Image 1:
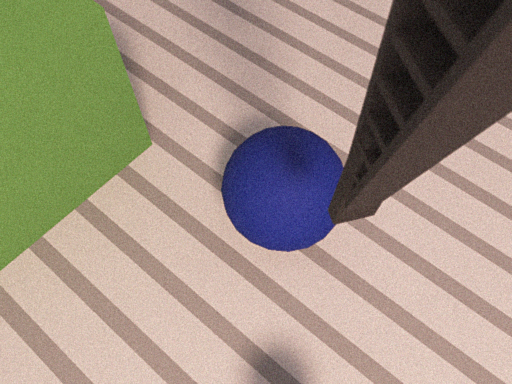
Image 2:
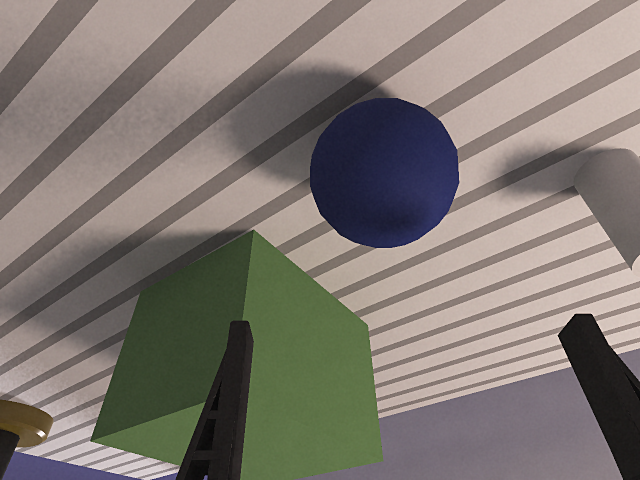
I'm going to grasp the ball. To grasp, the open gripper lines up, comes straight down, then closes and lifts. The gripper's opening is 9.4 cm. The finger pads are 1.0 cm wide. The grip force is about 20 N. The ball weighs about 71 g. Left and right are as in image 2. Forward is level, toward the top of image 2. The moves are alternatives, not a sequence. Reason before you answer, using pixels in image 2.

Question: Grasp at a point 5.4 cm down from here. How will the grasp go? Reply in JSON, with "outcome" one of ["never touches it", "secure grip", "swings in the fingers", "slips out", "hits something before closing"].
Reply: Open fingertips: (264, 207) and (506, 203)
Their height above the table: 4.9 cm
Way in: clear.
The fingers overlap it by 1.2 cm from their tips.
They meet a corner or a slope.
That's too steep for friction to hold.
Answer: {"outcome": "slips out"}

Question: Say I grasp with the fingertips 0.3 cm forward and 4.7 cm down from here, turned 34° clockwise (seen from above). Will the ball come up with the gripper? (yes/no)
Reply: Open fingertips: (278, 157) and (475, 256)
Their height above the table: 5.6 cm
Way in: clear.
The fingers overlap it by 0.5 cm from their tips.
They meet a corner or a slope.
That's too steep for friction to hold.
Answer: no
